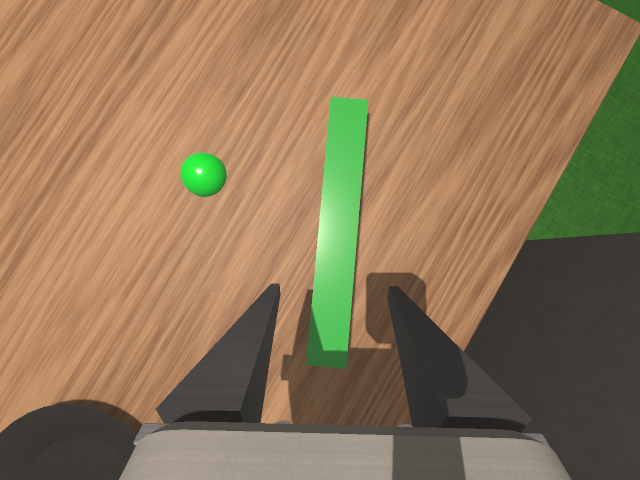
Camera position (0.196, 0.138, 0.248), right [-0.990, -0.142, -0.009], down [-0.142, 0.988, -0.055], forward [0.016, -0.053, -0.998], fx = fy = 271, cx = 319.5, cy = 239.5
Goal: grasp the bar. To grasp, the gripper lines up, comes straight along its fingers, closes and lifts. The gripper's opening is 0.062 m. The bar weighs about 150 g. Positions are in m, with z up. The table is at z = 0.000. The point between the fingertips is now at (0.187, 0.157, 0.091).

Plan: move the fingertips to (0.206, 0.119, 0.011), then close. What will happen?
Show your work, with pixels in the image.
Open fingertips: (278, 231) and (349, 232)
Their height above the table: 0.011 m
Way in: a finger hits the bar at (354, 246).
Answer: A finger hits the bar on the way in.

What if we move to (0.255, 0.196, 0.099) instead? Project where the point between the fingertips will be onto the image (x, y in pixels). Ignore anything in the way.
(200, 346)

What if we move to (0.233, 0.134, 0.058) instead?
(271, 241)

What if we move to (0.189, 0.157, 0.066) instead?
(328, 284)

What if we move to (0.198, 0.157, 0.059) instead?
(316, 281)
